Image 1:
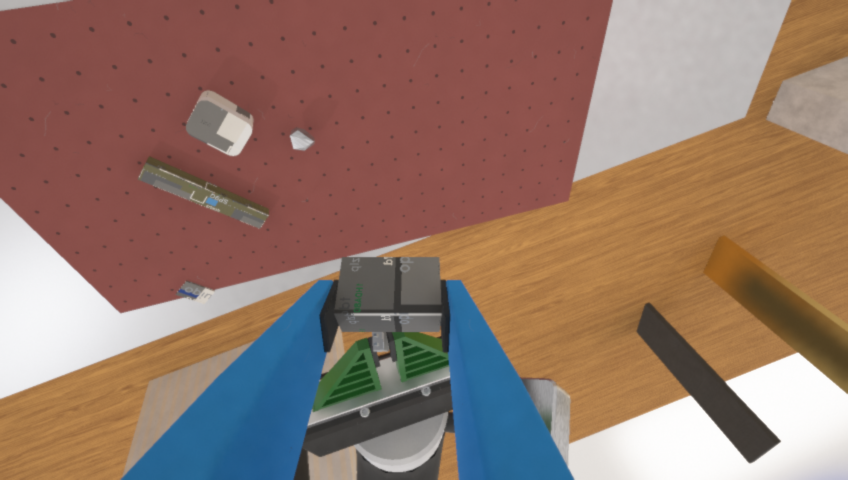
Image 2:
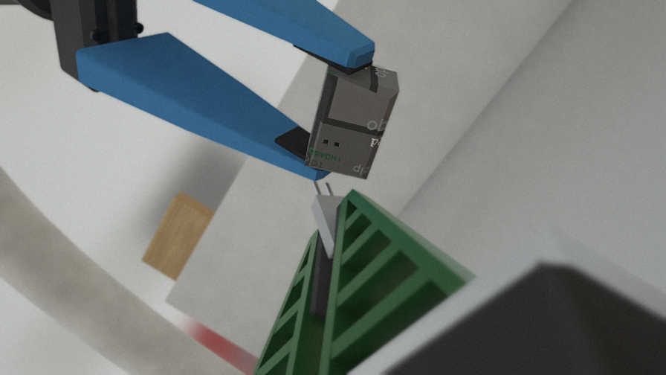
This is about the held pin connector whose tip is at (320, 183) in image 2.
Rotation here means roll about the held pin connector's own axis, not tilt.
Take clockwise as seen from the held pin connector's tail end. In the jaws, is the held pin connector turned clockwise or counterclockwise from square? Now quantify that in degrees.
Counterclockwise, 13°
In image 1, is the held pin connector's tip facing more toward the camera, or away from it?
Toward
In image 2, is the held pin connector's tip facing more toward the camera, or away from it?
Away
